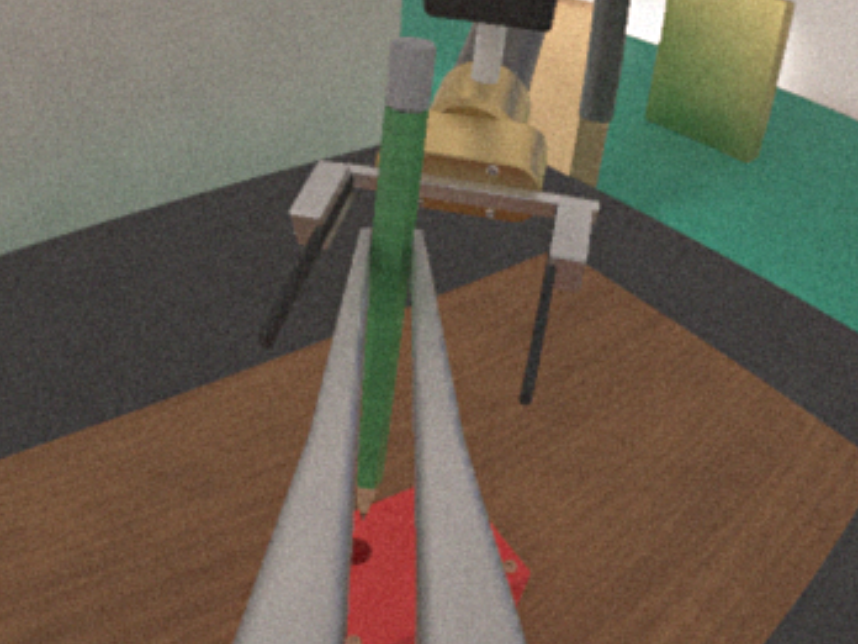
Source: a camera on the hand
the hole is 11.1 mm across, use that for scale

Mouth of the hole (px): (355, 551)
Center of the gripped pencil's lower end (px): (362, 519)
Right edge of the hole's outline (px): (372, 551)
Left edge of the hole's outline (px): (339, 550)
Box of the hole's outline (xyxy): [339, 538, 371, 564]
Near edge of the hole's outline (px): (355, 564)
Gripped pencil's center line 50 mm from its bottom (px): (375, 400)
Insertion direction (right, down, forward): [-0.04, 0.84, 0.54]
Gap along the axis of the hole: 25 mm
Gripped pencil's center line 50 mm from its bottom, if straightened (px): (365, 408)
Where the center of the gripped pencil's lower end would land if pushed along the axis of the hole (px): (361, 560)
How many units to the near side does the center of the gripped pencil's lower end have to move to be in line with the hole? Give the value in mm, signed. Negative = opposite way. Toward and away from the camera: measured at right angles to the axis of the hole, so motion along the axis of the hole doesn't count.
-4
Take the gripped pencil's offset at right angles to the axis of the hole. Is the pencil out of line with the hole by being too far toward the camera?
Yes
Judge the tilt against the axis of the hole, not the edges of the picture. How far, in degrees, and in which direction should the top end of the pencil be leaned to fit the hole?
3° to the left
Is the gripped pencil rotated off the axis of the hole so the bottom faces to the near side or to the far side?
Near side
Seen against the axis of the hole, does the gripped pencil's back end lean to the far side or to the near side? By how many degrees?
Far side, 4°
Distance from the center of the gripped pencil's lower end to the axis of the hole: 4 mm
